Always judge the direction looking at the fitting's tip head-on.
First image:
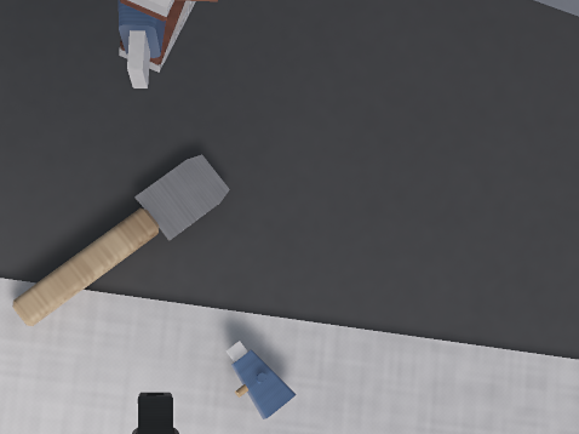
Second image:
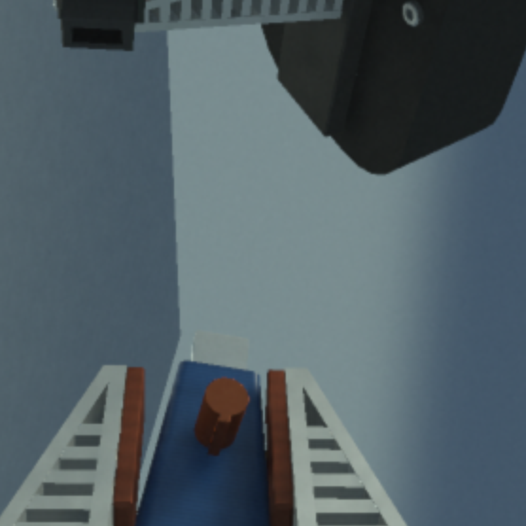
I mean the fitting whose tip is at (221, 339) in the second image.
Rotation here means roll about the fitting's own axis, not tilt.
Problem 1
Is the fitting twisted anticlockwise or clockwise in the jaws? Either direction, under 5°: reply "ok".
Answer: Anticlockwise
